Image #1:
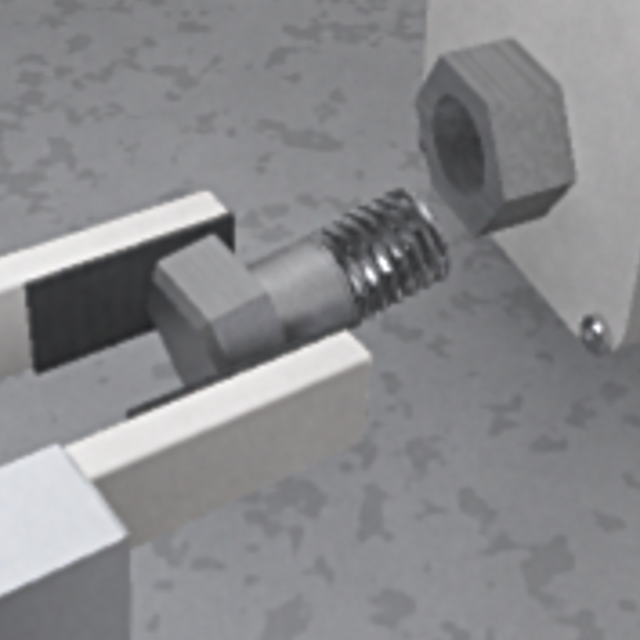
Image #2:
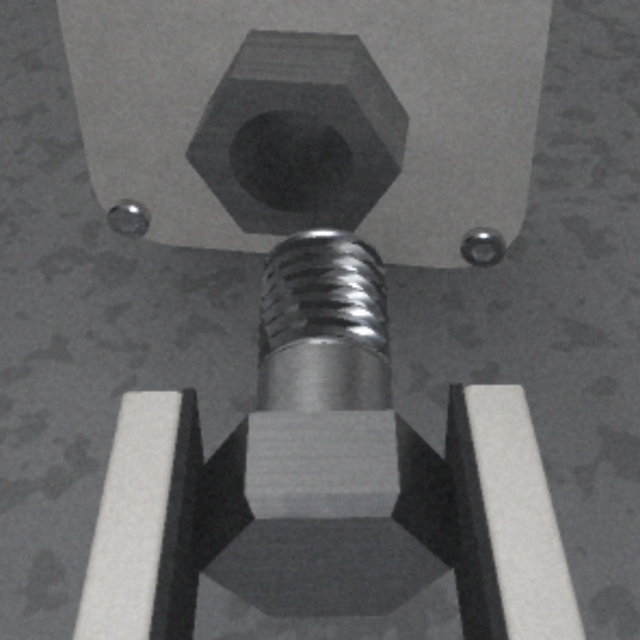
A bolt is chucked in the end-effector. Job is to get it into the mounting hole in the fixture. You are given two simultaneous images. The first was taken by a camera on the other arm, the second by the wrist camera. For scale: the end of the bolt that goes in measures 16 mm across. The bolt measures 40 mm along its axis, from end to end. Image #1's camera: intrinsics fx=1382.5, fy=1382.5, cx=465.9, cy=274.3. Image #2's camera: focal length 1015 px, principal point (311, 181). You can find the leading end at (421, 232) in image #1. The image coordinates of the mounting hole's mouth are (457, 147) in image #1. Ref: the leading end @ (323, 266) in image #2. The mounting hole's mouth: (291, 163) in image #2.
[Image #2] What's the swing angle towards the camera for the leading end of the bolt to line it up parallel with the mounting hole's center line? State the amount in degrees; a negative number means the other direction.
-5

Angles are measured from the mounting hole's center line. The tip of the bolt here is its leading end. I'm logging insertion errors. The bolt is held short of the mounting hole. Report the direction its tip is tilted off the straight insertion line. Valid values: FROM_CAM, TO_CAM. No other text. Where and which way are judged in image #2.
TO_CAM

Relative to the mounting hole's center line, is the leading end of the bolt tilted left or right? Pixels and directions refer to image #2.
Left

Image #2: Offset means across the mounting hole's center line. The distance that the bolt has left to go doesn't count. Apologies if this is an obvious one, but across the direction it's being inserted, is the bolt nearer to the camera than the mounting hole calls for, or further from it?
further

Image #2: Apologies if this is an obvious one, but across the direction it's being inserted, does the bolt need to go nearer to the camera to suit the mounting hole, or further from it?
nearer

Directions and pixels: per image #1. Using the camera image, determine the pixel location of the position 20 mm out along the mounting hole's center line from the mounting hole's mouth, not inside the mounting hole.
(338, 179)

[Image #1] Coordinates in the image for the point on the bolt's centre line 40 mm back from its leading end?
(191, 356)

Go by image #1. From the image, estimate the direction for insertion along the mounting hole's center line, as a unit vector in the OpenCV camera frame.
[0.87, -0.27, 0.41]

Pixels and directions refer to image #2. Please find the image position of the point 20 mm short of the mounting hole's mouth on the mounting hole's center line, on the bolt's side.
(261, 264)

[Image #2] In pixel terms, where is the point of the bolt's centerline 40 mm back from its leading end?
(325, 566)

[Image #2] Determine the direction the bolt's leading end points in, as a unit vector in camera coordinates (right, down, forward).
[0.00, -0.69, 0.72]

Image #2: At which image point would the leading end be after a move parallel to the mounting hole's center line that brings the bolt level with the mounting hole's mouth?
(332, 225)

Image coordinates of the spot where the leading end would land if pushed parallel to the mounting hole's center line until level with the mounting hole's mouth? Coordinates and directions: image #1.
(470, 218)
